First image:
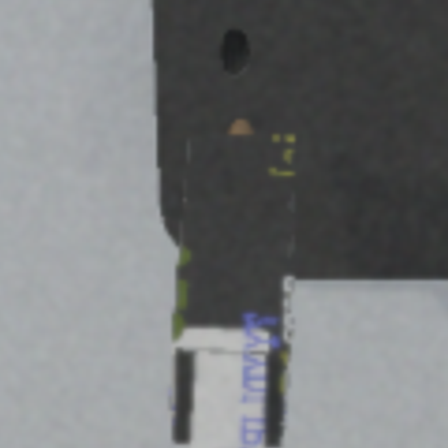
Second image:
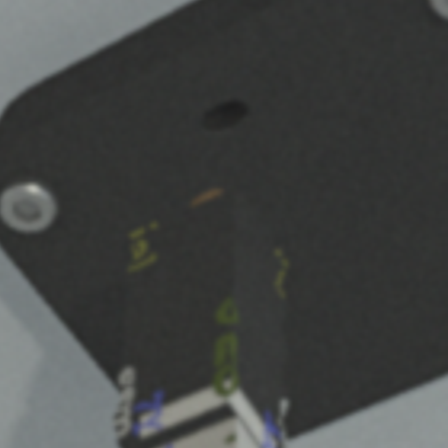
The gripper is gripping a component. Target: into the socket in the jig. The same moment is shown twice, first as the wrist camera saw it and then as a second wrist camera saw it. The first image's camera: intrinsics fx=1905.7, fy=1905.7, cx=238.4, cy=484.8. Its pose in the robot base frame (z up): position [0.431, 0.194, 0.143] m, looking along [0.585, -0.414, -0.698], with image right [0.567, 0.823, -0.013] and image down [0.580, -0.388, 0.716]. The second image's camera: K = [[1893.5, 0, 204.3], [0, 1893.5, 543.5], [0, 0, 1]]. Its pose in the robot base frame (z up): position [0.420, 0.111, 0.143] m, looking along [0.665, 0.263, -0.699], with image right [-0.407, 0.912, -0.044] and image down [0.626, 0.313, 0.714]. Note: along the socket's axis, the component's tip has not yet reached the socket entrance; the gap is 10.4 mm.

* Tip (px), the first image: [240, 139]
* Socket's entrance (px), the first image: [234, 52]
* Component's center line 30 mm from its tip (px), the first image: [229, 391]
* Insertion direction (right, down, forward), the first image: [0.01, -0.72, 0.70]
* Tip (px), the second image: [210, 202]
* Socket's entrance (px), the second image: [224, 117]
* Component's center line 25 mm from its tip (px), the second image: [202, 405]
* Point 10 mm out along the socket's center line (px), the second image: [219, 187]
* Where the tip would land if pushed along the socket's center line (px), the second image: [216, 128]
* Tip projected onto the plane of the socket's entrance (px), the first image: [242, 64]
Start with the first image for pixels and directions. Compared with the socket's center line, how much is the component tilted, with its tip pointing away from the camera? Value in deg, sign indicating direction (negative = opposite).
+2
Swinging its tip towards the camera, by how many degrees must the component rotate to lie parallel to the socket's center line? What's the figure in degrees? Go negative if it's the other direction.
+2
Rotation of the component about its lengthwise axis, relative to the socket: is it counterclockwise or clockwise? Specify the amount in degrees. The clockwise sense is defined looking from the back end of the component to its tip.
Clockwise, 2°
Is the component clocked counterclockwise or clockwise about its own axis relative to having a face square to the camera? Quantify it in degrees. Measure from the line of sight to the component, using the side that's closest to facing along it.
0°
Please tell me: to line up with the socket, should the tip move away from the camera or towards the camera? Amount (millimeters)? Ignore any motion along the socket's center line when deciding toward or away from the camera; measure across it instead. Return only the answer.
Towards, 1.2 mm
